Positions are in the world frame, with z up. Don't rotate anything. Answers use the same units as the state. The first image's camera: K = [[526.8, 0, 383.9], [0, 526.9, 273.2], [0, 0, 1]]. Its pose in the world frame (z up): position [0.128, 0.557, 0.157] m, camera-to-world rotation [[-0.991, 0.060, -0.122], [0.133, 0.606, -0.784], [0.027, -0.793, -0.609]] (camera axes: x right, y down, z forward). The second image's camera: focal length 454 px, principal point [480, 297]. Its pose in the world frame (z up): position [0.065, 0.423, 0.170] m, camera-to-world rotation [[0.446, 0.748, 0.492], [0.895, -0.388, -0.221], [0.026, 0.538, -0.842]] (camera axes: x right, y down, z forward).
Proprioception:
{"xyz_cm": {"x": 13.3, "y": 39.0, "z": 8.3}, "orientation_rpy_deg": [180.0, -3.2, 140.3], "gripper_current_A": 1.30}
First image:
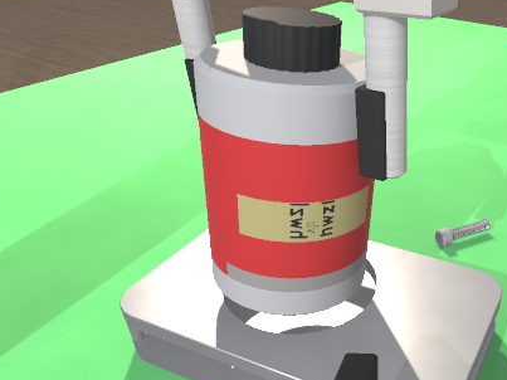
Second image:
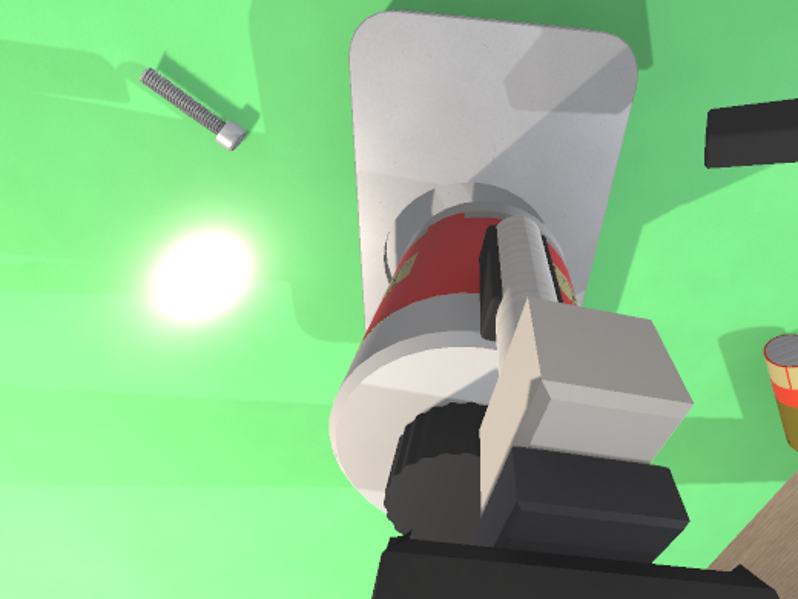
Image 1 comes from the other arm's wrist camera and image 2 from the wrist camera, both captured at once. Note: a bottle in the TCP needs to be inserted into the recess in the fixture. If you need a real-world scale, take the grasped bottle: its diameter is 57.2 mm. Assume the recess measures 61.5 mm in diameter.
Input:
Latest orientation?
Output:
[180.0, -3.2, 140.3]

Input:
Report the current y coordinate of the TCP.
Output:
39.0

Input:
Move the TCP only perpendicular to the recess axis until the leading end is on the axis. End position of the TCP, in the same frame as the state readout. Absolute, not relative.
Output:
{"x": 12.9, "y": 38.6, "z": 8.3}
